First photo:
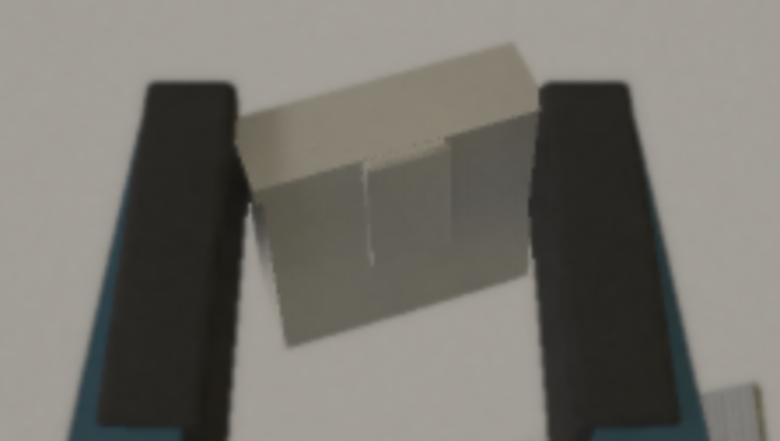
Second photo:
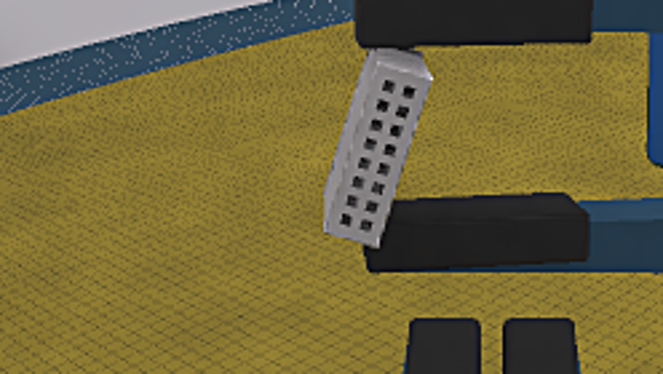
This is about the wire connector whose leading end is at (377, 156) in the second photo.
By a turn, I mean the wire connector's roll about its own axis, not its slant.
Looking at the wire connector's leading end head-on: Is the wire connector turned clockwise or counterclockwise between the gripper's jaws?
Clockwise

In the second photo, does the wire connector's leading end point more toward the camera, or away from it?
Toward

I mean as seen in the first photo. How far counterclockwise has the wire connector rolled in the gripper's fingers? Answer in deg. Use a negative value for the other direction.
+19.0

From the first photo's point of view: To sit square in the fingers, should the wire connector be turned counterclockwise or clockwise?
Clockwise
